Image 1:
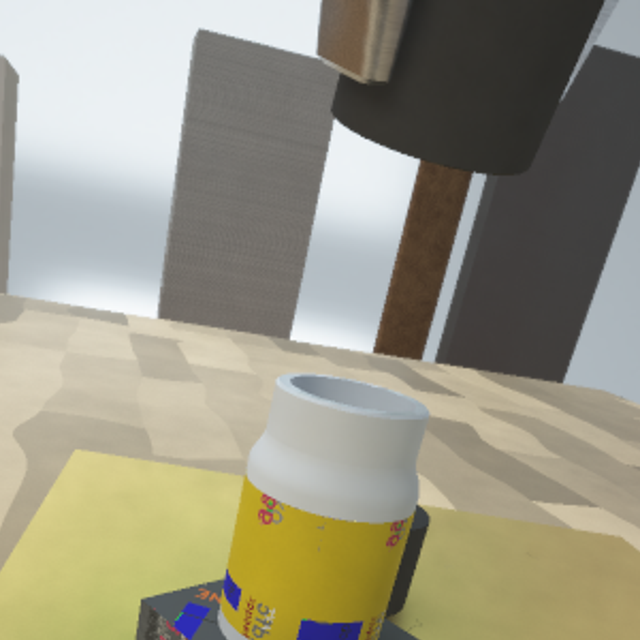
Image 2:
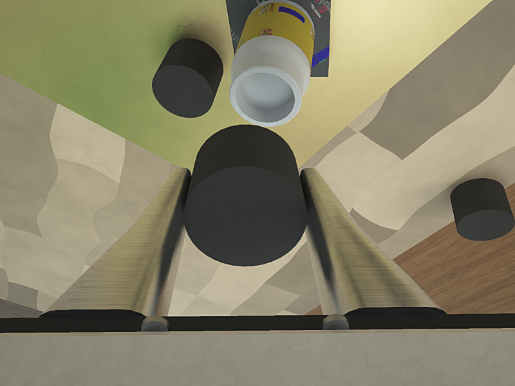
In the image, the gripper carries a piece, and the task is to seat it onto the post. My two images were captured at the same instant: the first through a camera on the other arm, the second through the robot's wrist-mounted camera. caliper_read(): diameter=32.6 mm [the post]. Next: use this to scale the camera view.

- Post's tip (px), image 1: [352, 392]
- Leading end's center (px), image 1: [429, 136]
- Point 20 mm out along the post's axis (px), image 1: [376, 294]
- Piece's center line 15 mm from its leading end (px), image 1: [463, 40]
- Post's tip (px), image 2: [264, 99]
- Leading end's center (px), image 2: [245, 171]
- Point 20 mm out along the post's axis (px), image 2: [258, 128]
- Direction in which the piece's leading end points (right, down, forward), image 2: [-0.02, -0.53, 0.85]
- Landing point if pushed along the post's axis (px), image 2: [263, 93]
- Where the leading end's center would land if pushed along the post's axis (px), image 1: [364, 397]
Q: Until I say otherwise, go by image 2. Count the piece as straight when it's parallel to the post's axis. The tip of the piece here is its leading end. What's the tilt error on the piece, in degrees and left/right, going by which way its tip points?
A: 6° left
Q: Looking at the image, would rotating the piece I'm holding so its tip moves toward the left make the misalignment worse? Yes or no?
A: Yes
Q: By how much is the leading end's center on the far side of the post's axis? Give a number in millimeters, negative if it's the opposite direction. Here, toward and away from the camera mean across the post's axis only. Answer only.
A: -3.0
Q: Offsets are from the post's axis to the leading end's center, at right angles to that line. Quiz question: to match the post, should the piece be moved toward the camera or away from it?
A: Away from it
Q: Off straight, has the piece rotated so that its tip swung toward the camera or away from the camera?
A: Away from the camera
